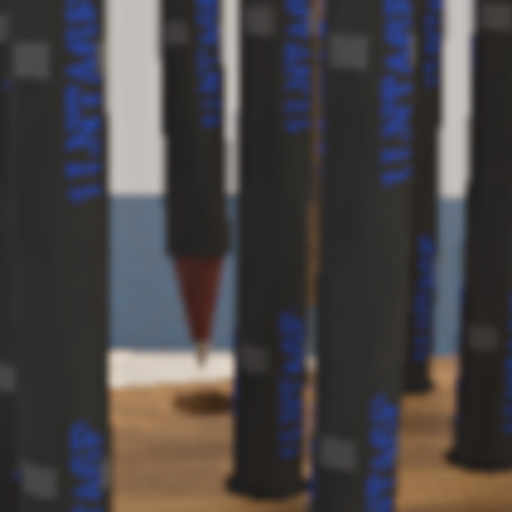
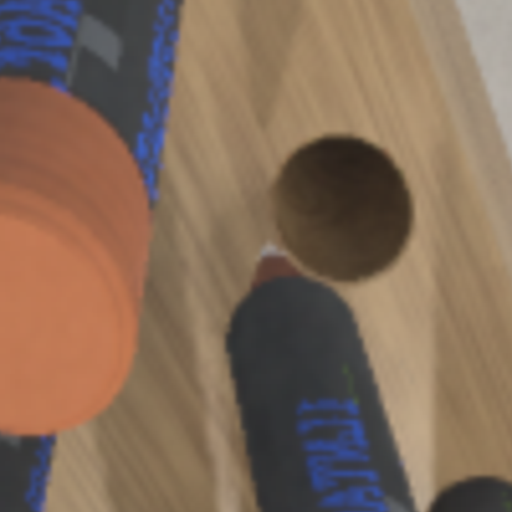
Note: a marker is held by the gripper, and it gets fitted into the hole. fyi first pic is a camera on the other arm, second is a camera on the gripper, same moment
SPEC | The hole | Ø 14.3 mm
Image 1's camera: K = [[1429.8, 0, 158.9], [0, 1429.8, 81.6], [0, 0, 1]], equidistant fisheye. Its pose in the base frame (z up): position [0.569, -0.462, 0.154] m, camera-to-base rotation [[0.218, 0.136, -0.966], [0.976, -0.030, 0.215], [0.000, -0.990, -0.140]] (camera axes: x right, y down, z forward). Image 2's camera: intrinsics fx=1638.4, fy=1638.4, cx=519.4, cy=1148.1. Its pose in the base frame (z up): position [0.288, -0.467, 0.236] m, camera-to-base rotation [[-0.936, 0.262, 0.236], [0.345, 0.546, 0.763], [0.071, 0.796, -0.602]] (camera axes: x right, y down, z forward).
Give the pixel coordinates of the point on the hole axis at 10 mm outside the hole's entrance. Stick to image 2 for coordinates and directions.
x=343, y=257
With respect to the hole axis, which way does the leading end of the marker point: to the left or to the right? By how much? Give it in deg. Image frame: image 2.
7 degrees left
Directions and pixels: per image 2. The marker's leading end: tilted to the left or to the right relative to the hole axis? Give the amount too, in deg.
7 degrees left
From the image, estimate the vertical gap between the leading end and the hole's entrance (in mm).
9.1
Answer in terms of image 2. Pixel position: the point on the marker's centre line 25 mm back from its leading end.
x=298, y=363
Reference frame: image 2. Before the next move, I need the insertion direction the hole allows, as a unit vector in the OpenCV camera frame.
[-0.07, -0.80, 0.60]
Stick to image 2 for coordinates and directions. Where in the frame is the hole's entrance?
x=342, y=212
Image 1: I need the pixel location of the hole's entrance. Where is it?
x=208, y=402
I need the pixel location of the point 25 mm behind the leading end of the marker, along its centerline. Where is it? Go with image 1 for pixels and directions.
x=197, y=236
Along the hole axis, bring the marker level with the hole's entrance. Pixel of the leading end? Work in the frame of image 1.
x=201, y=415
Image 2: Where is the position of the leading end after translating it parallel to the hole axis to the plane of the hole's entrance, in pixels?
x=270, y=209
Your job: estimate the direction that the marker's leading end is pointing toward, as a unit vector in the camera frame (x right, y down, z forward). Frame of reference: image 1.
[0.03, 1.00, 0.00]
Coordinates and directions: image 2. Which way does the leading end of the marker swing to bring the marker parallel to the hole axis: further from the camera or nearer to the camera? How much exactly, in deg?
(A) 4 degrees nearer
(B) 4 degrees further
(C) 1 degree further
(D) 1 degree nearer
A
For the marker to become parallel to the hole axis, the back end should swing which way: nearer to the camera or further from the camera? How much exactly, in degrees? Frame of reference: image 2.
4 degrees further
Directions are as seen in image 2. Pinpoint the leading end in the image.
x=268, y=250
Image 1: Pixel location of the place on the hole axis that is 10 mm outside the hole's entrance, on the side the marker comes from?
x=208, y=352
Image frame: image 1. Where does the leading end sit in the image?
x=201, y=369
